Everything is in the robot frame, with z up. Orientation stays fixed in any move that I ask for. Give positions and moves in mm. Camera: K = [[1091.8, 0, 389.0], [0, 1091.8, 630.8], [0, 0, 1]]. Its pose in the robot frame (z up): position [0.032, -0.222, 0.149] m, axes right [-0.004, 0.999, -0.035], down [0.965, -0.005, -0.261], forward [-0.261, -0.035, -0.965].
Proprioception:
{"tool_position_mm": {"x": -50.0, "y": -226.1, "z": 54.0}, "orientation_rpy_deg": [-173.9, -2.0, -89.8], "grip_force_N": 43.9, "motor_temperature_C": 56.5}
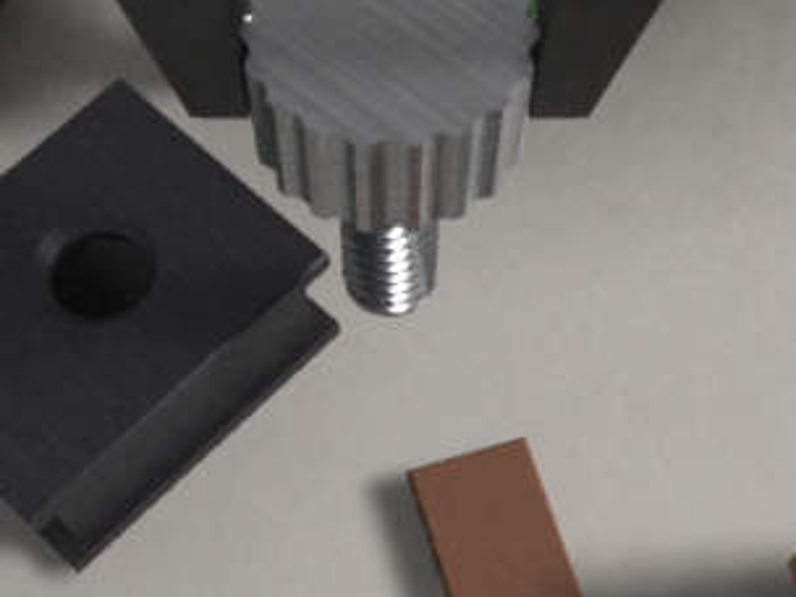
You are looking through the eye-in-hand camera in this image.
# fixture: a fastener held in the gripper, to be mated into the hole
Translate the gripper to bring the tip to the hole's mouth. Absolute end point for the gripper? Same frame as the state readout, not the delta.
{"x": -57.0, "y": -266.4, "z": 47.4}
